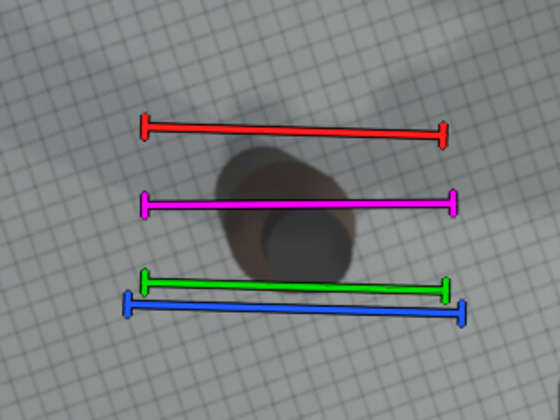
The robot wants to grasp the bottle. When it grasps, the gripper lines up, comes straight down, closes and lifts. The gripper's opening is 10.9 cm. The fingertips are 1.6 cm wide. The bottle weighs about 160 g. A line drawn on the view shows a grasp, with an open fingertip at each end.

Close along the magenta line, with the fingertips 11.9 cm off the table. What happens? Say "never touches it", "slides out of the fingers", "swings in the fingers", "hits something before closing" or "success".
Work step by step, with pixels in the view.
Open fingertips: (144, 205) and (453, 203)
Way in: clear.
The fingers overlap it by 2.3 cm from their tips.
Width at the pads: 2.6 cm
Once gripped, the pads press on it about 10° from head-on.
Weight: about 160 g
Center of mass: (278, 213), 1.0 cm horizontally from the middle of where it's gripped
The pads can hold that.
Answer: success
